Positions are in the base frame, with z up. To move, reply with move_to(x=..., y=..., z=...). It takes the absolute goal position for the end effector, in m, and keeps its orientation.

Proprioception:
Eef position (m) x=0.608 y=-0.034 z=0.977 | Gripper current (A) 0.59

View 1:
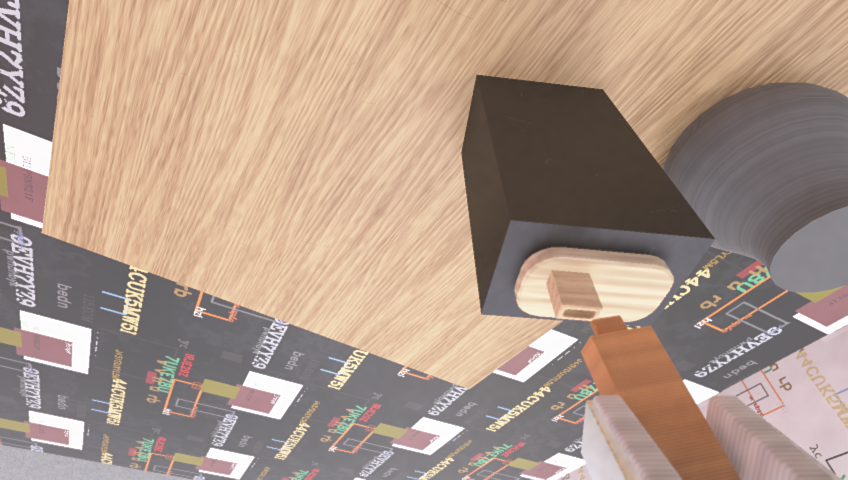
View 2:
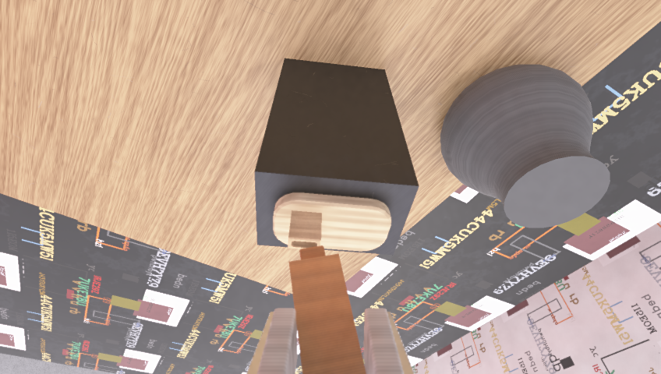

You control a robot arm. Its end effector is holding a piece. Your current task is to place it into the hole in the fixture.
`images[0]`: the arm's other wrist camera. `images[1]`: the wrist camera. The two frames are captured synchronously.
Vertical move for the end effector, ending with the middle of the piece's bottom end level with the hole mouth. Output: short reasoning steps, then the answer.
Now at x=0.608 y=-0.034 z=0.977
Move by x=0.000 y=0.000 z=-0.008
x: 0.608 + 0.000 = 0.608
y: -0.034 + 0.000 = -0.034
z: 0.977 - 0.008 = 0.969
Answer: move_to(x=0.608, y=-0.034, z=0.969)
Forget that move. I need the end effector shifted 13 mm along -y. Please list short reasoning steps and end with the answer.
Now at x=0.608 y=-0.034 z=0.977
Move by x=0.000 y=-0.013 z=0.000
x: 0.608 + 0.000 = 0.608
y: -0.034 - 0.013 = -0.047
z: 0.977 + 0.000 = 0.977
Answer: move_to(x=0.608, y=-0.047, z=0.977)
